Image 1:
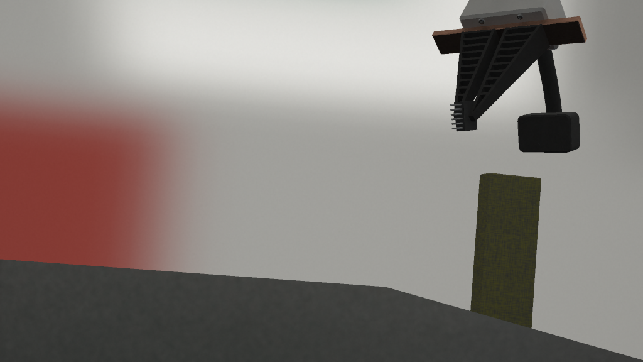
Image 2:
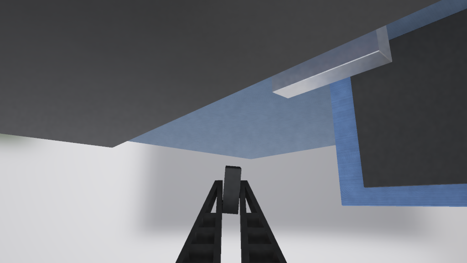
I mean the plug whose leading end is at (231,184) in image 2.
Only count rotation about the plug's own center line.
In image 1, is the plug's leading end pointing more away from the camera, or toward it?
toward
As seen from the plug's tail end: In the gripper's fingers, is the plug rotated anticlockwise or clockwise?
clockwise
